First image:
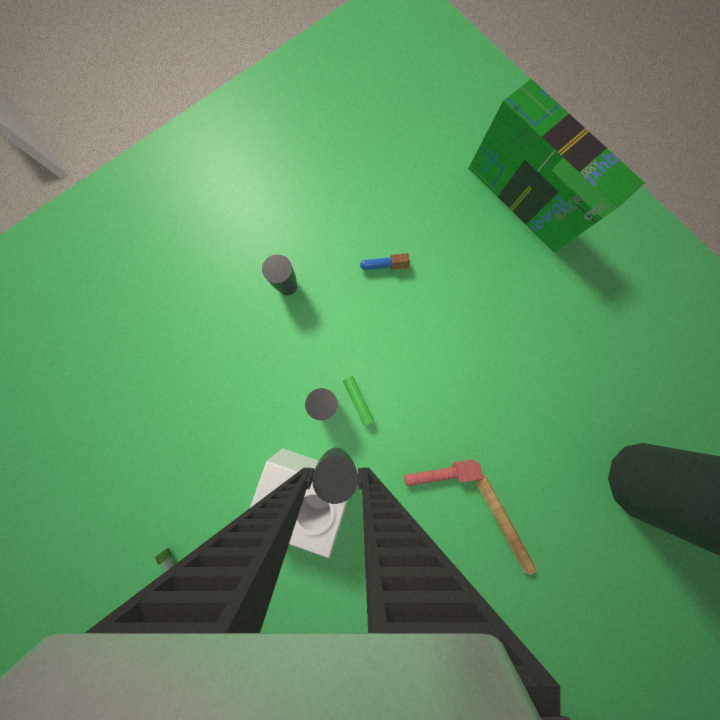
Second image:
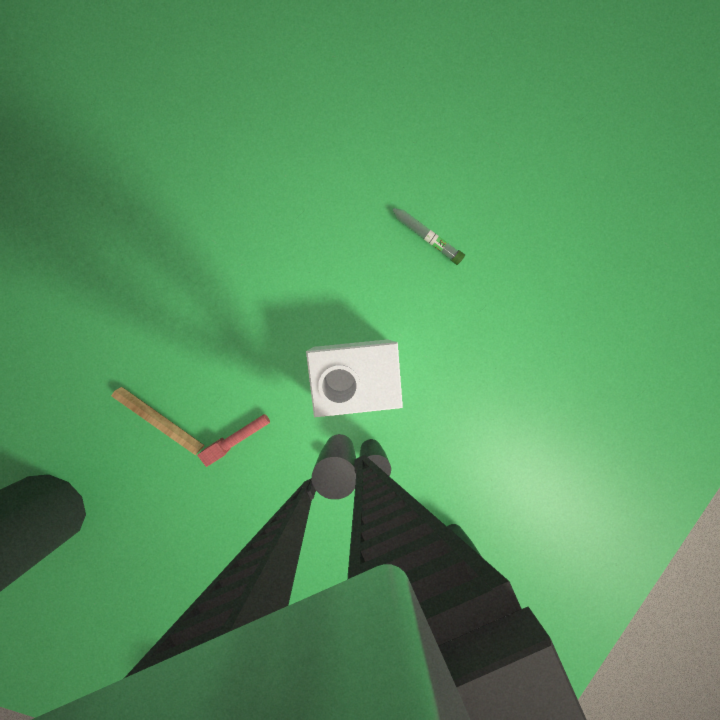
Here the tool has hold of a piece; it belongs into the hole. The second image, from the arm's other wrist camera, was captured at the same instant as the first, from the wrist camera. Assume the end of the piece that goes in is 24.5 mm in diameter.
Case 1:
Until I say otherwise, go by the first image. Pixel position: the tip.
[335, 462]
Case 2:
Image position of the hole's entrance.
[313, 512]
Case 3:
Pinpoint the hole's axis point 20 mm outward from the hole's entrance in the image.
[308, 526]
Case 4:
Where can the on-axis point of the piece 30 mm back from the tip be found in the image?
[335, 475]
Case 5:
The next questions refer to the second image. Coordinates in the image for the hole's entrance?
[339, 386]
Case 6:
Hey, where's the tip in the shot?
[339, 447]
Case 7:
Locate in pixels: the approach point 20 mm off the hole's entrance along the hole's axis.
[338, 392]
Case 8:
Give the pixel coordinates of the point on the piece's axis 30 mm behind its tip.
[335, 471]
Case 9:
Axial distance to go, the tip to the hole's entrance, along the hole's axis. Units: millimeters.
11.6 mm
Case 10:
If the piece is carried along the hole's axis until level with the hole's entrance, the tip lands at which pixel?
[339, 440]
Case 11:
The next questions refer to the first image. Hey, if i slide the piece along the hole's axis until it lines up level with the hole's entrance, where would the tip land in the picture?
[336, 458]
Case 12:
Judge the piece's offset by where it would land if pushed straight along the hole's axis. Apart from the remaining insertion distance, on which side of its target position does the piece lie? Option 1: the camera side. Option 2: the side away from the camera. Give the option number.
1
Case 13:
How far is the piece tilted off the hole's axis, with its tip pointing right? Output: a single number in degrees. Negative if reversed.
-3.3
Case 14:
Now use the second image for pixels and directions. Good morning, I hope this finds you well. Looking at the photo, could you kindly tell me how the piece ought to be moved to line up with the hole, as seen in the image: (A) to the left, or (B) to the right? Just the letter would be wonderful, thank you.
A
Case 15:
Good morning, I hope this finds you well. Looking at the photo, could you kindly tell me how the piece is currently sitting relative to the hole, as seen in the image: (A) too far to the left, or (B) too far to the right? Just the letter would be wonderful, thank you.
B
